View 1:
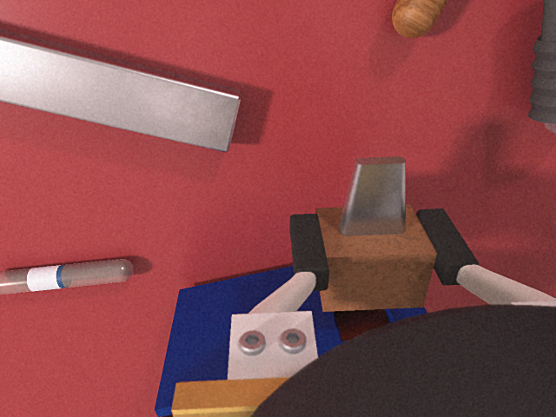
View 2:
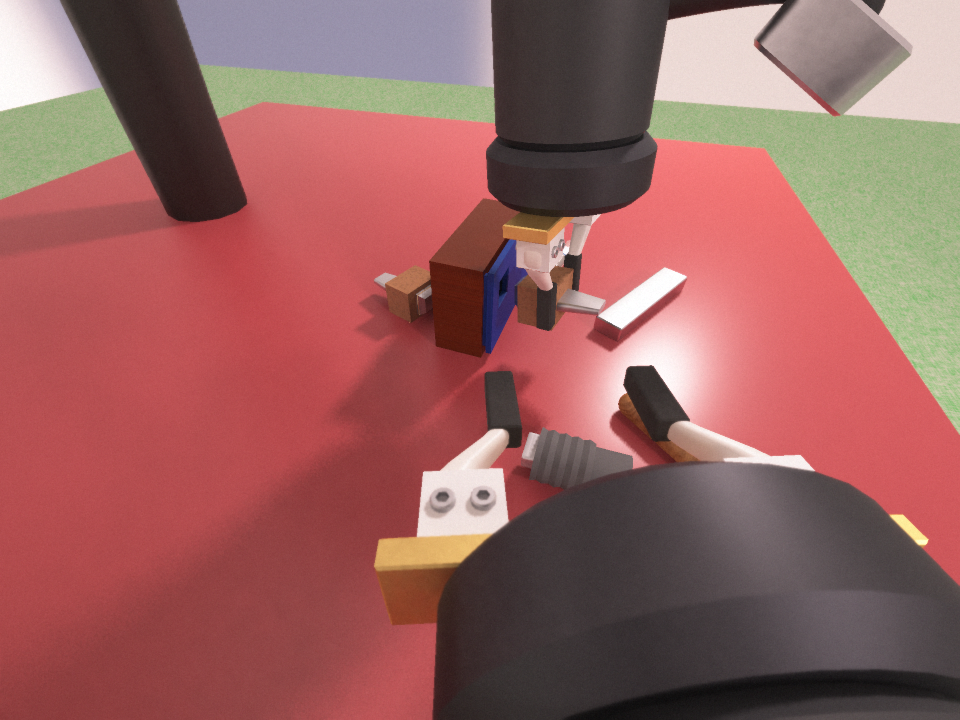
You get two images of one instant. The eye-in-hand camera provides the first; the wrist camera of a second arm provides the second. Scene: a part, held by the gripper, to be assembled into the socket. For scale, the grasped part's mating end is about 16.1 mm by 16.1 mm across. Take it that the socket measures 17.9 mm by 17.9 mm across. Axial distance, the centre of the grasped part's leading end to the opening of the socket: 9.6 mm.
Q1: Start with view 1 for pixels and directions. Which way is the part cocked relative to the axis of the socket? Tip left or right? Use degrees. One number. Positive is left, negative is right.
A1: 10
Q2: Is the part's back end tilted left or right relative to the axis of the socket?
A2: right
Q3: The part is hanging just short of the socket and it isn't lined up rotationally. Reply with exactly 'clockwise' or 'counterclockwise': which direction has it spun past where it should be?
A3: clockwise
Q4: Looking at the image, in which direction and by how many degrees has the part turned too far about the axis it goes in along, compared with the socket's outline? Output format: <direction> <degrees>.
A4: clockwise 3
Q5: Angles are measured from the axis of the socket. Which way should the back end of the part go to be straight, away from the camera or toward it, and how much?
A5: Away from the camera, 5 degrees.
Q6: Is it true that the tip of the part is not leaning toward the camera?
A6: Yes
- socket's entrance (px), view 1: (361, 315)
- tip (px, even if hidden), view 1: (363, 295)
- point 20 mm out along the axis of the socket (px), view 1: (355, 269)
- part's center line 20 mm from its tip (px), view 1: (369, 248)
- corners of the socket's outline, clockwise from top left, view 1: (331, 303), (380, 293), (396, 329), (341, 340)
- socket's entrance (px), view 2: (503, 287)
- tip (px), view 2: (518, 290)
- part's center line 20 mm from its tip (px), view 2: (550, 296)
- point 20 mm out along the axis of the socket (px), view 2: (536, 294)
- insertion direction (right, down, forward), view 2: [-0.94, -0.24, 0.23]
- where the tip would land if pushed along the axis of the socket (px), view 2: (503, 286)
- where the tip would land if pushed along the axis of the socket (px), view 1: (365, 316)
